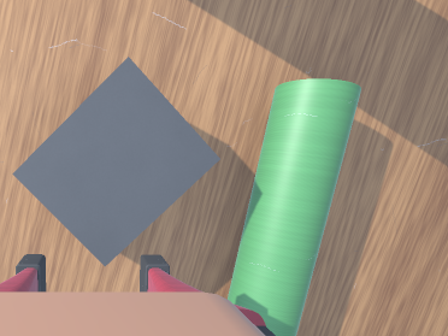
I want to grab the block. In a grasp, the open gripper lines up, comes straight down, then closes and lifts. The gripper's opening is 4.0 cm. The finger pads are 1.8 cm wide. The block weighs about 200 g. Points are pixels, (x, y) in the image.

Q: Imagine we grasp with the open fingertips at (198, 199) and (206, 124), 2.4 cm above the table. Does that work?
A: No.
